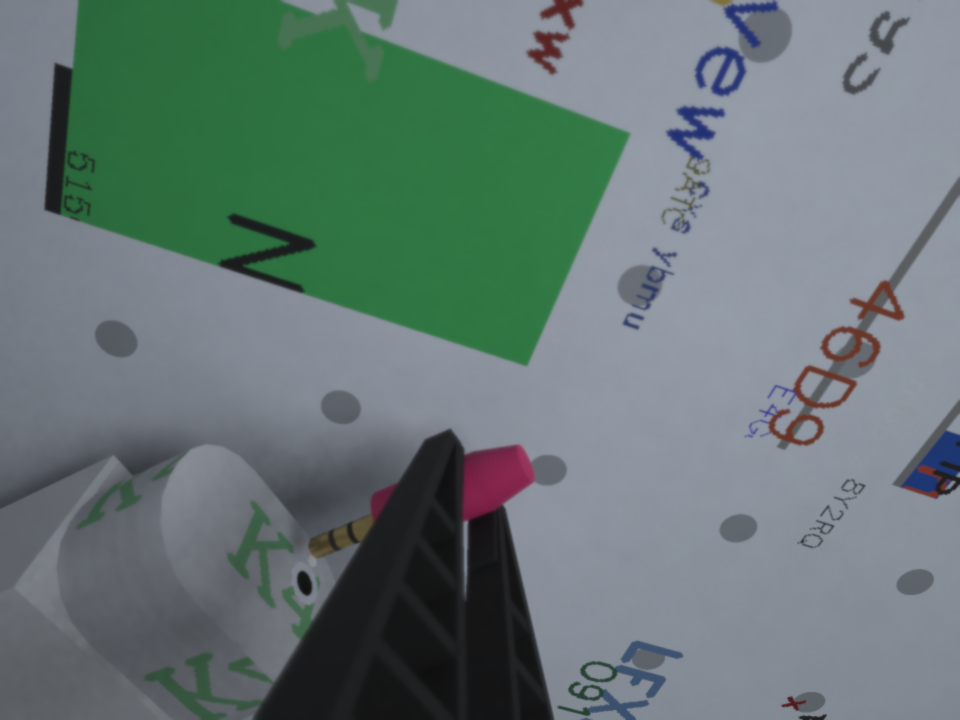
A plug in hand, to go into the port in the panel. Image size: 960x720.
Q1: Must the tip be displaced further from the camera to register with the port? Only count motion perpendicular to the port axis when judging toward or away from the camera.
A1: yes
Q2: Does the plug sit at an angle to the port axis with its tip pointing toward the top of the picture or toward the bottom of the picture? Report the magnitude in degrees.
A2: 0°
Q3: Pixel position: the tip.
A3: (312, 549)
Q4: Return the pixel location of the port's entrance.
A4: (304, 583)
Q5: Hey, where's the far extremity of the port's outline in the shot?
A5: (310, 580)
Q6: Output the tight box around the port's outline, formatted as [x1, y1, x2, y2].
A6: [296, 570, 312, 595]
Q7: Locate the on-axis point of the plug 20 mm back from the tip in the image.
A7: (419, 506)
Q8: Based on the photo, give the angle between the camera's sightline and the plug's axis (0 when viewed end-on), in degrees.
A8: 59
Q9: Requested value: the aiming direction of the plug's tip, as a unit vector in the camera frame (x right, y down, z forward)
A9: [-0.88, 0.40, 0.25]
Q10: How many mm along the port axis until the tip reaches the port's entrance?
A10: 4.5 mm
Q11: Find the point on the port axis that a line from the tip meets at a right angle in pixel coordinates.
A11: (327, 574)
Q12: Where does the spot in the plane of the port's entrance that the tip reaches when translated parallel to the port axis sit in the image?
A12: (290, 558)
